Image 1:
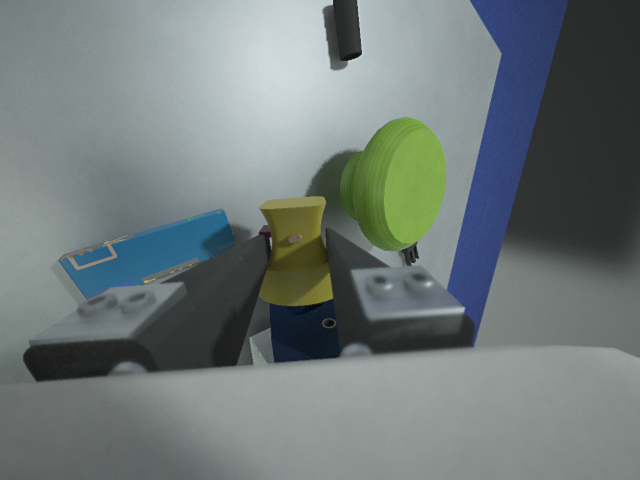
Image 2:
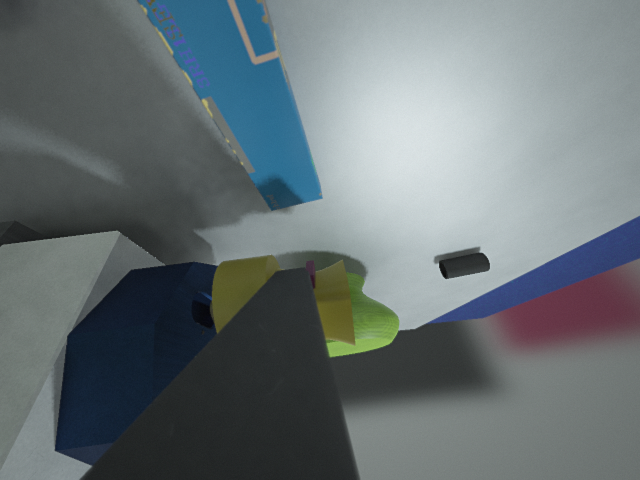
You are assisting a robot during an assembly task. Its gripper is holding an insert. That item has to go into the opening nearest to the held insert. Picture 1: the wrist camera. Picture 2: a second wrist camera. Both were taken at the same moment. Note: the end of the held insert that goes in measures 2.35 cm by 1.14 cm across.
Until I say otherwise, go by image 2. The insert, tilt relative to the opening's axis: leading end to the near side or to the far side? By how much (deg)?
Far side, 3°
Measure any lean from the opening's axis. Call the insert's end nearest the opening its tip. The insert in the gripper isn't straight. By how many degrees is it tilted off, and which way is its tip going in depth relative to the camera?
3°, tip away from the camera
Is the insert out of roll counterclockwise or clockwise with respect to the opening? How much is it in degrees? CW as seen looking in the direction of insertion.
Clockwise, 35°
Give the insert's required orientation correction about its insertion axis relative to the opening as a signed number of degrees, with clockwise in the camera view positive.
-35°
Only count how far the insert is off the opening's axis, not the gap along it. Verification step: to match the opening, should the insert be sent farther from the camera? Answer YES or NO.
YES
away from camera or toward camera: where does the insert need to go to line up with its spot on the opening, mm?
away from camera, 7 mm
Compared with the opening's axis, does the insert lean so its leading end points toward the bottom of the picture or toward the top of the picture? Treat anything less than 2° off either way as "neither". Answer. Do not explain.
neither
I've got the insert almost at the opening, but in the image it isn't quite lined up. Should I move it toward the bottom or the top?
top
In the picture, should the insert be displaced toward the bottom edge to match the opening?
No
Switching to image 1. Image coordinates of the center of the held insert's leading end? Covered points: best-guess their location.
(303, 298)
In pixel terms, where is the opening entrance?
(306, 304)
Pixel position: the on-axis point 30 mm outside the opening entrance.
(303, 266)
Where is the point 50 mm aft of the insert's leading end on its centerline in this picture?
(296, 228)
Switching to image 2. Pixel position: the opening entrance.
(206, 310)
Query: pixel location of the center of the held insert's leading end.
(219, 316)
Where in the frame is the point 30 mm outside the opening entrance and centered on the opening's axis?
(261, 303)
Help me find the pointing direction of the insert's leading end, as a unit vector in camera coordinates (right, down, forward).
[-0.99, 0.13, 0.03]
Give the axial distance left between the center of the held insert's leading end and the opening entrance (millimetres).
10 mm
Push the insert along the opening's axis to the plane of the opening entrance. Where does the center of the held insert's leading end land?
(199, 319)
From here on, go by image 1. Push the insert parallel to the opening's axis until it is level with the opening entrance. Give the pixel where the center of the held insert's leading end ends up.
(304, 311)
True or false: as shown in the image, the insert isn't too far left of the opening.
False
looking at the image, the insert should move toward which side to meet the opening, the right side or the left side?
the right side
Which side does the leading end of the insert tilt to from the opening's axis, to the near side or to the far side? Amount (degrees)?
Far side, 2°
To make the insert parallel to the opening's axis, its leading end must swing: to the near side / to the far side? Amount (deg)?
Near side, 2°
